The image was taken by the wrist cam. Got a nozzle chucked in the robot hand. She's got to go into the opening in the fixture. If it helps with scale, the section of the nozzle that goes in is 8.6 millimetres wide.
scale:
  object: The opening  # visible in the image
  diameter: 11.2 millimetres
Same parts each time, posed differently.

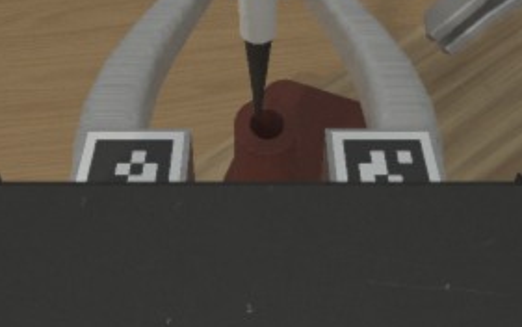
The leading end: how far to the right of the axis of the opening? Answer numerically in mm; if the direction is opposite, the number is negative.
-2.9

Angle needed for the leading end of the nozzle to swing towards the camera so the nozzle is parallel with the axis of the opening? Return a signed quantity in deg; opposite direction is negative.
-1.7

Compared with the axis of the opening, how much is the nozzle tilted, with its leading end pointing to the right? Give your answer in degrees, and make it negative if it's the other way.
1.1

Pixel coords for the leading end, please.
(258, 115)

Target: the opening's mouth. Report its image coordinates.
(267, 124)

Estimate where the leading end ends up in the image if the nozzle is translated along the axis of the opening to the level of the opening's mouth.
(257, 127)

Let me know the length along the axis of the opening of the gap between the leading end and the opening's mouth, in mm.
6.0

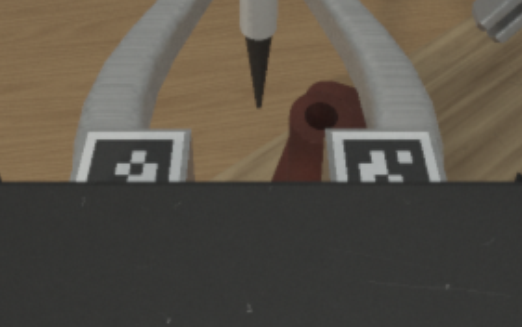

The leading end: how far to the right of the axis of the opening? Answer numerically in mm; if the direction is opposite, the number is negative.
-20.4

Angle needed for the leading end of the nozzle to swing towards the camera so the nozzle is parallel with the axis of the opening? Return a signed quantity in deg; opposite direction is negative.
2.4

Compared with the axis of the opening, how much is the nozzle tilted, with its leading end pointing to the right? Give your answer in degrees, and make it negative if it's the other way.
0.0

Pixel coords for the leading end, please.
(258, 106)

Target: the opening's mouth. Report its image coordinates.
(321, 116)

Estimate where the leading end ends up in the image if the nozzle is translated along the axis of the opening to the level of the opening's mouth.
(258, 129)

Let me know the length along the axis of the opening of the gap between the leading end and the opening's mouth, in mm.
10.9

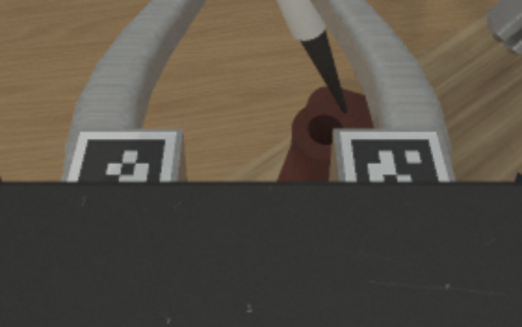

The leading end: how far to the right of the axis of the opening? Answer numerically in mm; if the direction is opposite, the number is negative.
5.5

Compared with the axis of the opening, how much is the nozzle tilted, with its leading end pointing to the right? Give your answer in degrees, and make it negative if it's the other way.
19.9

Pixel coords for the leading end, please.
(344, 110)

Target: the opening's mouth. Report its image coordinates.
(325, 129)

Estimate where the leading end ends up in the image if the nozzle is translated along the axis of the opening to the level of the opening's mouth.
(343, 129)

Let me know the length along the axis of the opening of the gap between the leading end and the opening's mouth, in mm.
8.8

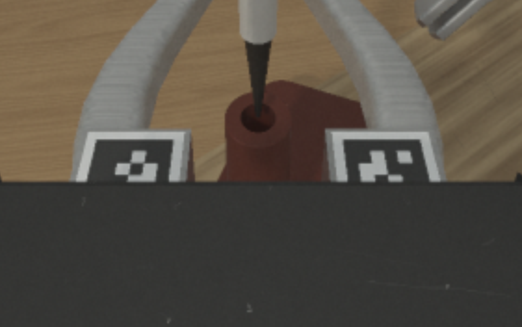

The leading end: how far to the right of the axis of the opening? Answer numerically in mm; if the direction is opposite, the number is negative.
0.0

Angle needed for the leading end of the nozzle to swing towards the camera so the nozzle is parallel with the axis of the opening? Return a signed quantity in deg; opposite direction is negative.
0.0

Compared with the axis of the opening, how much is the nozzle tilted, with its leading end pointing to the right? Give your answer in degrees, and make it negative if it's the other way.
0.0

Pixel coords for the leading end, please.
(258, 115)

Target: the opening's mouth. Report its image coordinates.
(258, 117)

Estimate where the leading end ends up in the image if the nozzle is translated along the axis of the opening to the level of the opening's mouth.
(258, 117)

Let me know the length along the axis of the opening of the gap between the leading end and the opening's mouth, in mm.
1.0

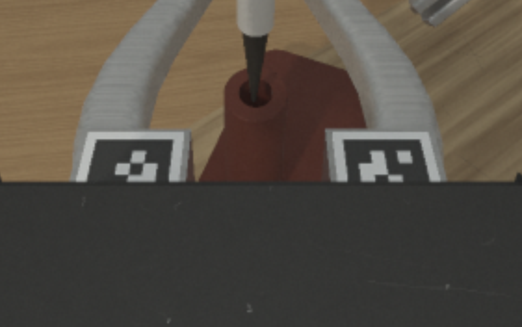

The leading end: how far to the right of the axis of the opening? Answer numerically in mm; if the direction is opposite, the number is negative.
-0.6

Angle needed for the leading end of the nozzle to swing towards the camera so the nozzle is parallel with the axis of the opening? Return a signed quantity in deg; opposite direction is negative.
0.2

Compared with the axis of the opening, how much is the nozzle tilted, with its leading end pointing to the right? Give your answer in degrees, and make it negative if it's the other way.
0.0

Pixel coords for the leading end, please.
(253, 99)

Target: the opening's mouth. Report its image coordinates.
(255, 92)

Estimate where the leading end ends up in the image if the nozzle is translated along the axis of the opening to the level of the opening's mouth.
(253, 104)

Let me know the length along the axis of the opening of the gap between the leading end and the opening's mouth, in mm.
2.4

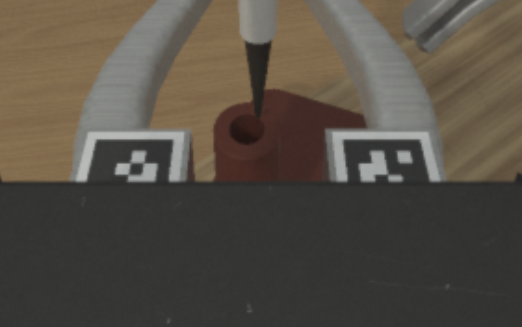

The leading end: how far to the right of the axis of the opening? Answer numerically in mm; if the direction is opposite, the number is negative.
3.6

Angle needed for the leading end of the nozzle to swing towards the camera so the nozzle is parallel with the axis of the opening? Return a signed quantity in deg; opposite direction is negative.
0.0

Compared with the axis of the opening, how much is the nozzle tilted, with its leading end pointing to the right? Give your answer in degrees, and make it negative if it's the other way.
0.0

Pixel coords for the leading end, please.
(258, 115)

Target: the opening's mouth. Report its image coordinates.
(246, 129)

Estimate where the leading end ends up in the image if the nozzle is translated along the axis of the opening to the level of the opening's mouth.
(258, 124)

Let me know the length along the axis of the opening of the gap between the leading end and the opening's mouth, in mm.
4.1

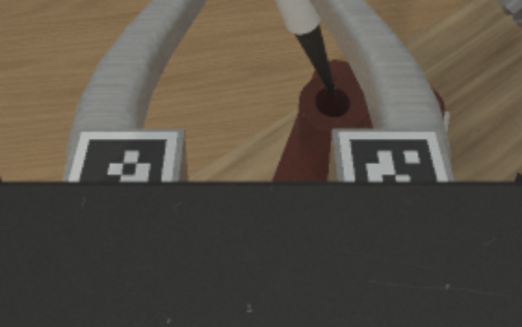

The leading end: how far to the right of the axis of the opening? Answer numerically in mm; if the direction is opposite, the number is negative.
0.3

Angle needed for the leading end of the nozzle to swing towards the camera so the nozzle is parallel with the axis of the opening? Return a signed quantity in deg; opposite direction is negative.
3.7

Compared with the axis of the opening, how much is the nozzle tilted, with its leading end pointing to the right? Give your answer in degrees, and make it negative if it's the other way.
17.3

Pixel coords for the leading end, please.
(334, 96)

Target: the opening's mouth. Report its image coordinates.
(332, 101)

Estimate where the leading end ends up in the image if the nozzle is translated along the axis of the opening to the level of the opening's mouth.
(333, 97)

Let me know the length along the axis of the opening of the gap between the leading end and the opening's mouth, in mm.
0.4

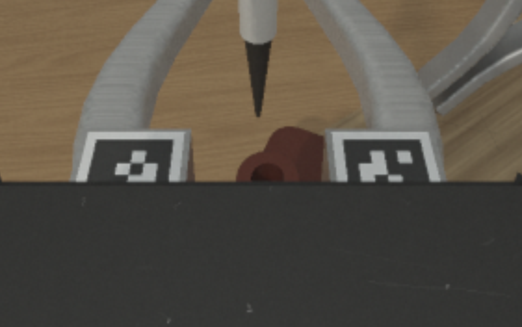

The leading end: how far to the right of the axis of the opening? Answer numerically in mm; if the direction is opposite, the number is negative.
-3.3

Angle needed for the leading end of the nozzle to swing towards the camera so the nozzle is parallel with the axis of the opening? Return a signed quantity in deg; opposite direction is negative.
0.0

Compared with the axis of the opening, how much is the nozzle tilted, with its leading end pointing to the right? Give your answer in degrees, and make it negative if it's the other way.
0.0

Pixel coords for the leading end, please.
(258, 115)

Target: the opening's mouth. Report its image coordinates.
(267, 178)

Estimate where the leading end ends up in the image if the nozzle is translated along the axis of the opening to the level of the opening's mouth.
(258, 172)

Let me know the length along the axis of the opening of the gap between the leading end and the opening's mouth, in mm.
28.6
